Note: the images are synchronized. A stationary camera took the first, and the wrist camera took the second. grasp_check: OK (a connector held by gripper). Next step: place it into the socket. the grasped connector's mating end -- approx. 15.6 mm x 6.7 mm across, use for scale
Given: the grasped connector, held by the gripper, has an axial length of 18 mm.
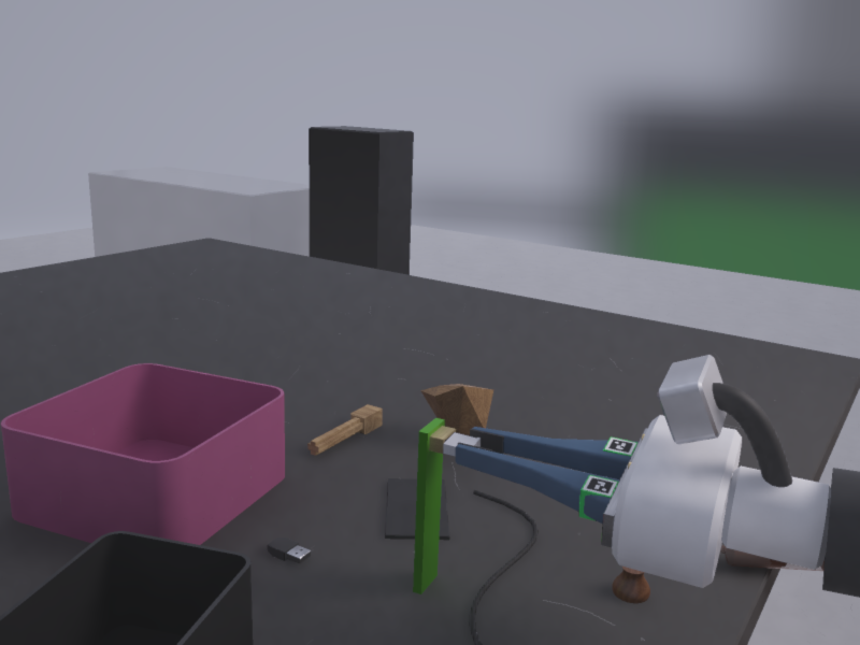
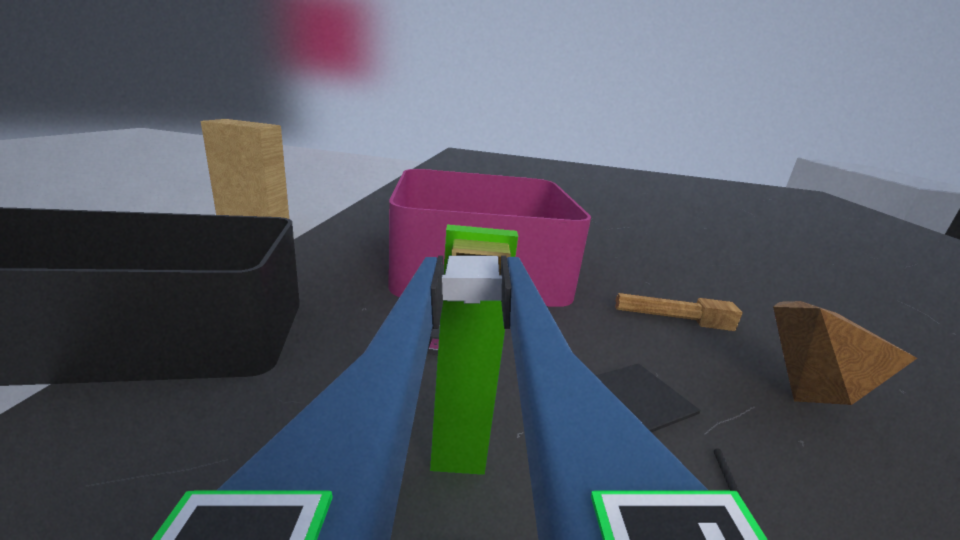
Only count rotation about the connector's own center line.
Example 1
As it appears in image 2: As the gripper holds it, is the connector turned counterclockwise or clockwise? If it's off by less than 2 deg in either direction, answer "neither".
neither

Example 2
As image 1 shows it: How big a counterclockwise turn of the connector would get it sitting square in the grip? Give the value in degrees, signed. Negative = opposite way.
0

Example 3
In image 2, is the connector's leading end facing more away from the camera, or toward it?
Away
